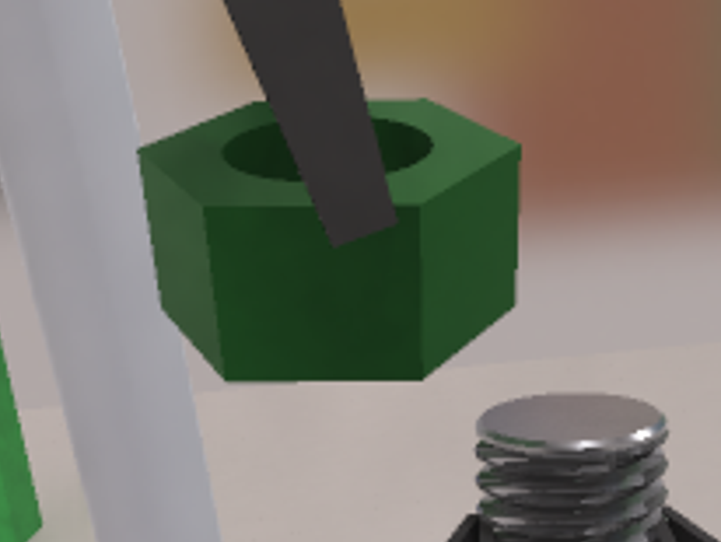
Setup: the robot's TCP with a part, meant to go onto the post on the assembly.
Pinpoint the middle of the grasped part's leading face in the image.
(337, 309)
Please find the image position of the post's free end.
(569, 415)
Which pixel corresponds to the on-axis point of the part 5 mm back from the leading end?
(335, 272)
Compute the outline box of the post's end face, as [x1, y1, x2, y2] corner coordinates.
[480, 392, 660, 441]
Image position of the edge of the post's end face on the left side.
(480, 420)
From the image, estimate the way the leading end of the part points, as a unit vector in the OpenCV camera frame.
[0.02, 0.82, 0.57]
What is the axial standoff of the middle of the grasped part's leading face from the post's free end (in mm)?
13.0
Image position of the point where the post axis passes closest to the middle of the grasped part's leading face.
(568, 309)
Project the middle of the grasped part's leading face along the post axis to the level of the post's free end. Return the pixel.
(345, 410)
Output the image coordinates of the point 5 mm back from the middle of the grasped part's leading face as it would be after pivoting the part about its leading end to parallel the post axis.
(334, 269)
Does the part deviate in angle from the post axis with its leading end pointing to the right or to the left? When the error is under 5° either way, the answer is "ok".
ok
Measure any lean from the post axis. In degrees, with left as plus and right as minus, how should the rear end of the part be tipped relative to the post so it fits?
+2.3°
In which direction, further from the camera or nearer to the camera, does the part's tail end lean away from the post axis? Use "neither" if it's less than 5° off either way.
nearer
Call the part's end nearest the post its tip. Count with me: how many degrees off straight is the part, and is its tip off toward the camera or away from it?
14.3 degrees, away from the camera.
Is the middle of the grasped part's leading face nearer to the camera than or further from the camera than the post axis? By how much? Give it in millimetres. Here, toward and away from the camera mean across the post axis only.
7.7 mm further
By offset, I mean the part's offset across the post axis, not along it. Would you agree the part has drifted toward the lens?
No
